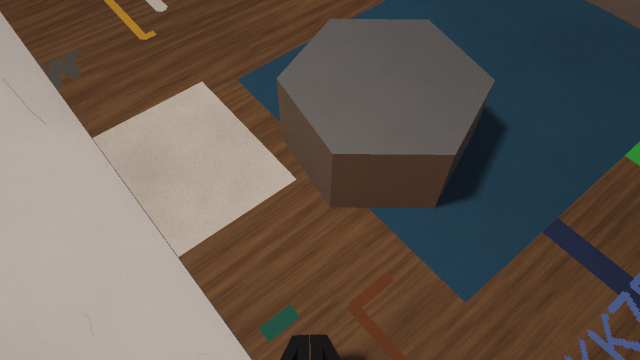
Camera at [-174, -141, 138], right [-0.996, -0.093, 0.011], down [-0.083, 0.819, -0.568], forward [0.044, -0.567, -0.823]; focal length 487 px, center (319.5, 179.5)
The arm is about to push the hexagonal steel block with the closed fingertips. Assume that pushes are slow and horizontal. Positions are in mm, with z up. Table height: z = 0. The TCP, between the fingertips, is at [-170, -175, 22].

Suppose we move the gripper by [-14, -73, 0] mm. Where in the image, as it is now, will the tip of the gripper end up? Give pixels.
[377, 117]

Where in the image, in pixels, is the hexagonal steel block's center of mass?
[380, 110]

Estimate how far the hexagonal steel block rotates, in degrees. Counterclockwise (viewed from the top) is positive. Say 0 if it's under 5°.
0

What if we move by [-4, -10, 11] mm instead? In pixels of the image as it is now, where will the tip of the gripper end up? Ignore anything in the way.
[331, 287]
